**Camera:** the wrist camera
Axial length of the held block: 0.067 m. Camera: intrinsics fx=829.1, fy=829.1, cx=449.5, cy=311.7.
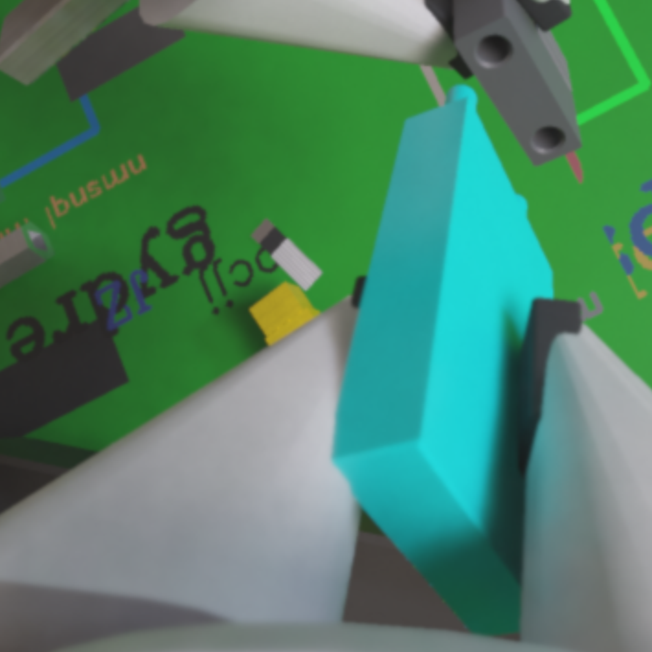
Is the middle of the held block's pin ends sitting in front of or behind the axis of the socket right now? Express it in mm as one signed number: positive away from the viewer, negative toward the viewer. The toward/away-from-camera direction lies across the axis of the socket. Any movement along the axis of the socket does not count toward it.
+0.6
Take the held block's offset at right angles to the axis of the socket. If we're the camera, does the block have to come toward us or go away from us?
toward us
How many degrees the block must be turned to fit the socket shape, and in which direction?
5° counterclockwise
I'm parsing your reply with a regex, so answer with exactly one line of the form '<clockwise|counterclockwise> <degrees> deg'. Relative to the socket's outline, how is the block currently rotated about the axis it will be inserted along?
clockwise 5 deg
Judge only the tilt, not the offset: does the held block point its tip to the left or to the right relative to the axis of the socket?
right
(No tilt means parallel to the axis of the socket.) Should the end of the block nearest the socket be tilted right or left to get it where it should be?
left
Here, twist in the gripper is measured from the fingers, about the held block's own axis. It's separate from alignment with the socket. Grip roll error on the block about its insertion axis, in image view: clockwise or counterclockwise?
counterclockwise
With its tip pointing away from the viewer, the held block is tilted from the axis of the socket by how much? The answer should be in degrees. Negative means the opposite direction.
+10
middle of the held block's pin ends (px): [488, 152]
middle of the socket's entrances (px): [522, 98]
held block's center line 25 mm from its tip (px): [478, 258]
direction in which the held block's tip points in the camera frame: [0.08, -0.67, 0.73]
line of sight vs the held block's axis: 32°
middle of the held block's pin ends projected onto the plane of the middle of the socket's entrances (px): [484, 106]
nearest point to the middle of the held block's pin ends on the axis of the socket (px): [527, 144]
